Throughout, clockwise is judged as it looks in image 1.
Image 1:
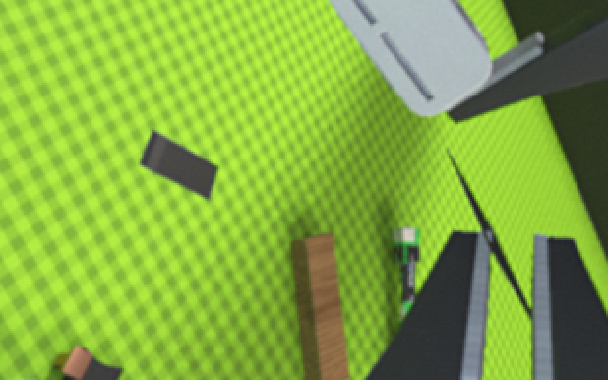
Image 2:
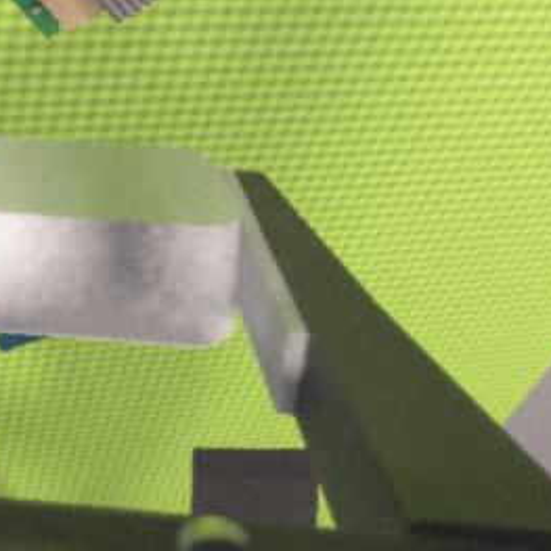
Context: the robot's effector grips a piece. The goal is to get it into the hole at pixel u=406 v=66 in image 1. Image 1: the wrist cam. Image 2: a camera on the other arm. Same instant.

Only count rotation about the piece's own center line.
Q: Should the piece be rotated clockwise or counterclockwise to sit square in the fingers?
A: Clockwise

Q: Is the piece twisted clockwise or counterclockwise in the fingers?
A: Counterclockwise

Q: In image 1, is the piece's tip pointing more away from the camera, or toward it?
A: Away
